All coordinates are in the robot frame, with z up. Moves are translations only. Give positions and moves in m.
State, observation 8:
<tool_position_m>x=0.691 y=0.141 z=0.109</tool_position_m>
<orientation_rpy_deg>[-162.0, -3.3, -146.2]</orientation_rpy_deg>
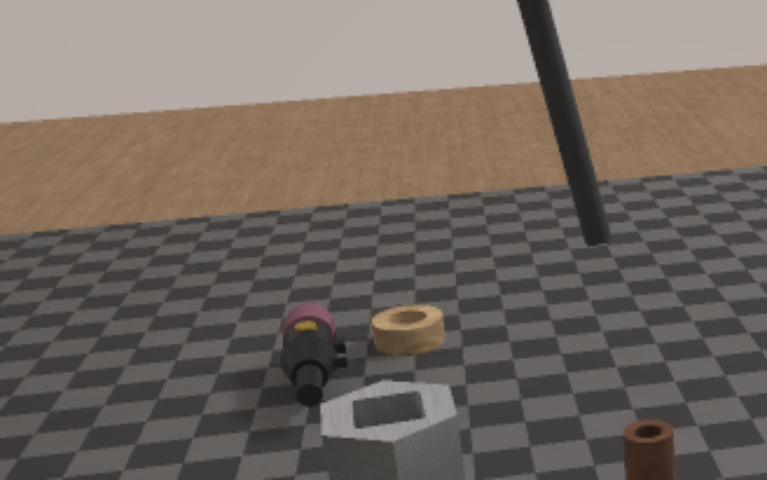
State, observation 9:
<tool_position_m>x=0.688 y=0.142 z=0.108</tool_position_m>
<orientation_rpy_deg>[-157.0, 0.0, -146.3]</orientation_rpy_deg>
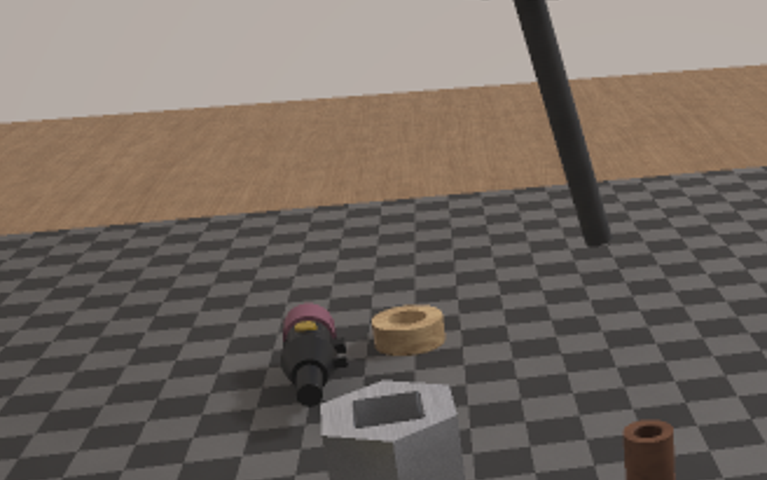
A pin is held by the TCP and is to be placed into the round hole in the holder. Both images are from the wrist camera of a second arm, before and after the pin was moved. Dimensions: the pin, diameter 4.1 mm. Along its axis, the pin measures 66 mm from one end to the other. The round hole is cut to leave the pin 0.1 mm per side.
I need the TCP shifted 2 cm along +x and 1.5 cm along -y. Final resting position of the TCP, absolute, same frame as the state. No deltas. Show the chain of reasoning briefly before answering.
Now at x=0.688 y=0.142 z=0.108
Move by x=0.020 y=-0.015 z=0.000
x: 0.688 + 0.020 = 0.708
y: 0.142 - 0.015 = 0.127
z: 0.108 + 0.000 = 0.108
Answer: x=0.708 y=0.127 z=0.108
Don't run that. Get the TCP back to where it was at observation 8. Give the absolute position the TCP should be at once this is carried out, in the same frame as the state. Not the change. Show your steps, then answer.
Now at x=0.688 y=0.142 z=0.108
Move by x=0.003 y=-0.001 z=0.001
x: 0.688 + 0.003 = 0.691
y: 0.142 - 0.001 = 0.141
z: 0.108 + 0.001 = 0.109
Answer: x=0.691 y=0.141 z=0.109
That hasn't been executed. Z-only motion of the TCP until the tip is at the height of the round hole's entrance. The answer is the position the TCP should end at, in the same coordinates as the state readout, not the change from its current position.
x=0.688 y=0.142 z=0.078
